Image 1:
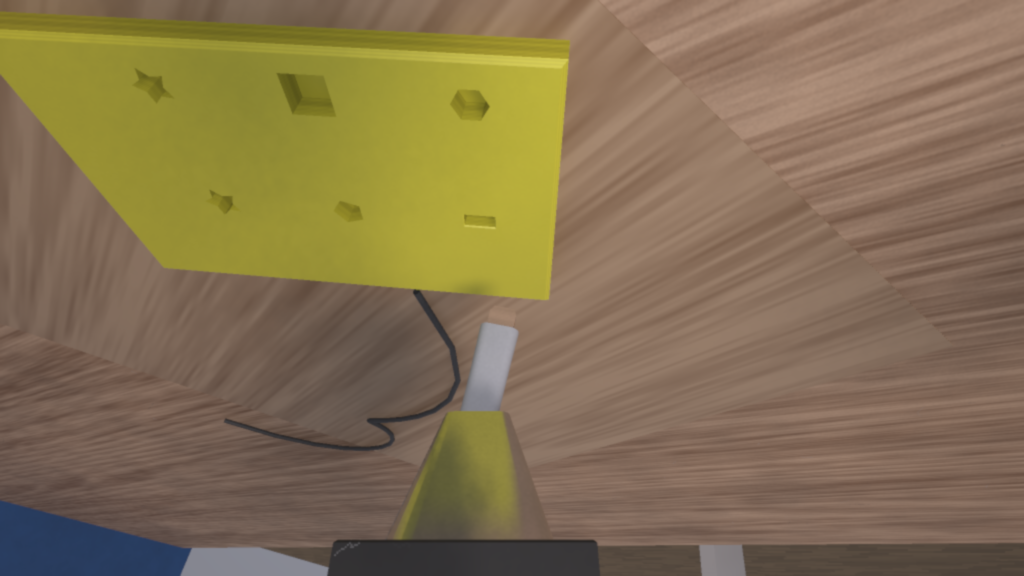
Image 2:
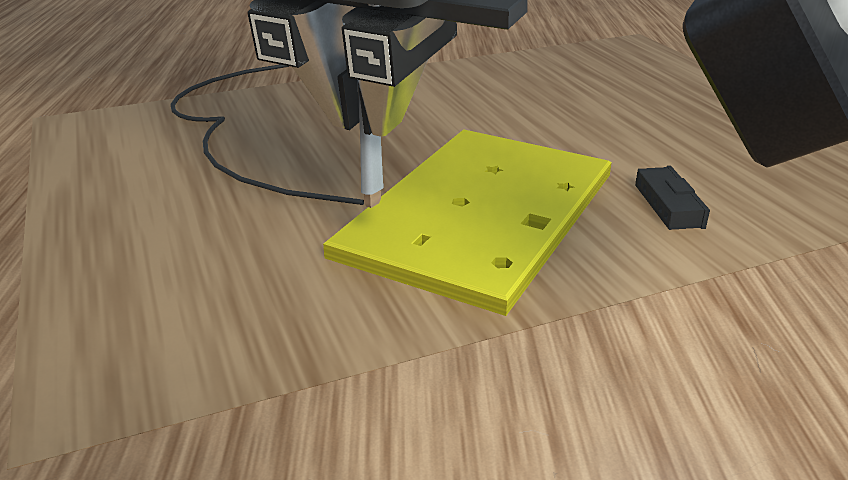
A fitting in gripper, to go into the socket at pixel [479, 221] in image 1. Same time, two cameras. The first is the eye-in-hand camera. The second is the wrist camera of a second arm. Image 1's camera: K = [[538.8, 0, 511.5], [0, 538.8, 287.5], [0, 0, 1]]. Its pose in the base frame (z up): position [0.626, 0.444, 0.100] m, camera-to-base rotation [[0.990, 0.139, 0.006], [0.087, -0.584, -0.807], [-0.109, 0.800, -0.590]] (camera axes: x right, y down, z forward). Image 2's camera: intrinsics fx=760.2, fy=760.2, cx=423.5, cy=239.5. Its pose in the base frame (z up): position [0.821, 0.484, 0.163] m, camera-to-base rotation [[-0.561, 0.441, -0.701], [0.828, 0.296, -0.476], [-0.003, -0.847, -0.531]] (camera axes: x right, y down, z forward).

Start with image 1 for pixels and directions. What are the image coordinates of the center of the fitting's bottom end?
(504,309)

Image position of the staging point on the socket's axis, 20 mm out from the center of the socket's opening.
(466,285)

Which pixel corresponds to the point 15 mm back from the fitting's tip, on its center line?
(491,361)

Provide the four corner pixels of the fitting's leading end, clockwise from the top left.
(494,305), (514,309), (513,313), (494,309)

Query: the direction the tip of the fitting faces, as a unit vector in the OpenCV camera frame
[0.20, -0.82, 0.54]

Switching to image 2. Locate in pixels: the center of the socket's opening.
(421,239)

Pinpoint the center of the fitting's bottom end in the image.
(372,205)

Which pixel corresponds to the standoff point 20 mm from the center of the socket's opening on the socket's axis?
(421,193)

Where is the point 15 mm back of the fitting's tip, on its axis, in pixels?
(371,167)

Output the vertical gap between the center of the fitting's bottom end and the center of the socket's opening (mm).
14.6 mm

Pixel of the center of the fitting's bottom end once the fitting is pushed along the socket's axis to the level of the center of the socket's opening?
(374,238)

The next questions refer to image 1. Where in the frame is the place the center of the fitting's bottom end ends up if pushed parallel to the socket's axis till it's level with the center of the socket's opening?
(510,265)

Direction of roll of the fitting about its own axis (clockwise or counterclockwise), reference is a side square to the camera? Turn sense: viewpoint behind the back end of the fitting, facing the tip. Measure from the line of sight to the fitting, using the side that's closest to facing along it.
counterclockwise

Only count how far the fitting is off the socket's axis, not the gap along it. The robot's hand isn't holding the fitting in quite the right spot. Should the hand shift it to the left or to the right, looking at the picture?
It should shift it to the left.

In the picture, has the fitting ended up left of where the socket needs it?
No

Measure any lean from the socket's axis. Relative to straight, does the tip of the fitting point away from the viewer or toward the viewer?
toward

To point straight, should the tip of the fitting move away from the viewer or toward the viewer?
away

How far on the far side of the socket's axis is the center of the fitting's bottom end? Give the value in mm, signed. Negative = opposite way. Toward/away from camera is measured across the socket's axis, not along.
15.2

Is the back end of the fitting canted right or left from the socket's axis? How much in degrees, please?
left, 5 degrees

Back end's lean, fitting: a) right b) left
b
